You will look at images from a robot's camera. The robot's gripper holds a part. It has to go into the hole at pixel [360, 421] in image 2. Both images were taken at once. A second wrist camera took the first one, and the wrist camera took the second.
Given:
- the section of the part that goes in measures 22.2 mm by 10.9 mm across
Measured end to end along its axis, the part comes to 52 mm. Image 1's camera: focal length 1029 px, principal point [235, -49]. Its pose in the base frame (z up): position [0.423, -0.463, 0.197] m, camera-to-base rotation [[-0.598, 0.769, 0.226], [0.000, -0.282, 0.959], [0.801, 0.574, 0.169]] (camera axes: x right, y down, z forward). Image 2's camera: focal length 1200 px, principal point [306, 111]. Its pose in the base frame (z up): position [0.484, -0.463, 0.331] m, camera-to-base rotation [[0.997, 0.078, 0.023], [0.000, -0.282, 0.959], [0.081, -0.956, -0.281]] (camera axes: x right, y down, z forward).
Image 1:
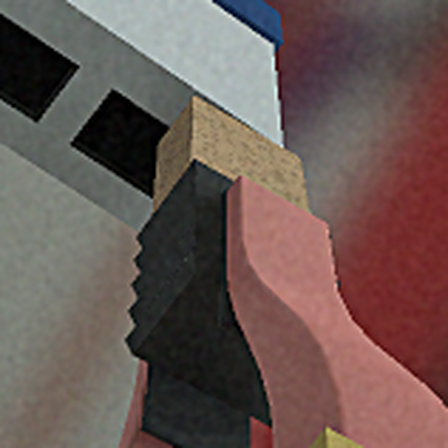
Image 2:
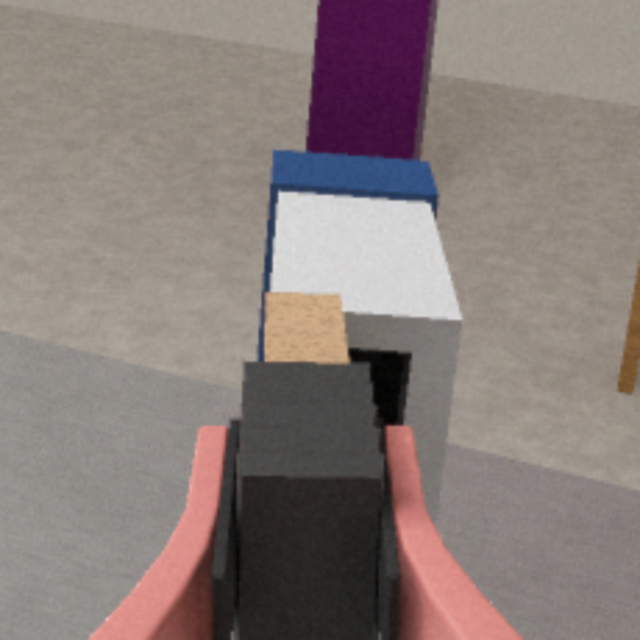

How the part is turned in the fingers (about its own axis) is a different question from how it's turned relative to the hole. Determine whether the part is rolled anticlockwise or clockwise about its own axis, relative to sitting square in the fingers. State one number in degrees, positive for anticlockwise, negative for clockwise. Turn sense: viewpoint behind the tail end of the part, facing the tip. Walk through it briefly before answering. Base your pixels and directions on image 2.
Across its tip, its midline runs from [266, 358] to [335, 360]
Square in the fingers, that would run from [266, 359] to [335, 359]
So it's rolled about 2° clockwise
=> -2
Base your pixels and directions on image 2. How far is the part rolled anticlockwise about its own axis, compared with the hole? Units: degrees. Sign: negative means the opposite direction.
3
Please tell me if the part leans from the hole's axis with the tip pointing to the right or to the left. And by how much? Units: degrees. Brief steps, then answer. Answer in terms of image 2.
Tip at [301, 359]
50 mm back along its center line: [307, 561]
If it were straight, that would be at [299, 579]
The difference has a component of 9.4 px to the right
At about 9.16 px/mm, that's 9.4 / 9.16 = 1.0 mm
Its tail end leans asin(1.0 / 50) = 1° that way, so its tip points to the left
=> 1 deg left
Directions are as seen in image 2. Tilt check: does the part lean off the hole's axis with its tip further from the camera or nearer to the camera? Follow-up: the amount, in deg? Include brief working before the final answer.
If it were straight, the part would be seen about 28° from end-on
It's seen about 26° from end-on
Its tail end leans 28 - 26 = 2° nearer to the camera, so its tip points further from the camera
=> 2 deg further
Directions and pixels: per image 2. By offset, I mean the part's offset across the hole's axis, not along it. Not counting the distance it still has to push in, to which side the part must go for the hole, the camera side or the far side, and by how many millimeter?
To the far side, 11.4 mm.
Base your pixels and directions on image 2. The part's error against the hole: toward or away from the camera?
Toward
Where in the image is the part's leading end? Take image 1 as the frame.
[229, 148]
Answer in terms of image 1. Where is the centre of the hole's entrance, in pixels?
[148, 155]
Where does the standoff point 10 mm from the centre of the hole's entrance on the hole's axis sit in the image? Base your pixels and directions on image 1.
[143, 183]
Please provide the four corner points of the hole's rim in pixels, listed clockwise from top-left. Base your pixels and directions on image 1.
[113, 95], [220, 166], [182, 212], [76, 143]
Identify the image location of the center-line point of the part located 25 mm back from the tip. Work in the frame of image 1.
[233, 231]
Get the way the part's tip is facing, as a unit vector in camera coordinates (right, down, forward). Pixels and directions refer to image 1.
[-0.03, -0.32, 0.95]
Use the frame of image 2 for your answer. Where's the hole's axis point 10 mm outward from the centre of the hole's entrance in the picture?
[363, 457]
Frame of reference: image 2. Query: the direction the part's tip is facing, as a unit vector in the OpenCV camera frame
[-0.02, -0.24, 0.97]
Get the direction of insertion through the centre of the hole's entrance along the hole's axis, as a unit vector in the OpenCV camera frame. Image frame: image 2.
[0.00, -0.28, 0.96]
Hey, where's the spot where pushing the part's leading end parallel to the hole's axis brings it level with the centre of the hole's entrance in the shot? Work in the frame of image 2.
[301, 356]
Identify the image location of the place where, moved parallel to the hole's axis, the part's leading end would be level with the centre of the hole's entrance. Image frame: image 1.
[229, 145]
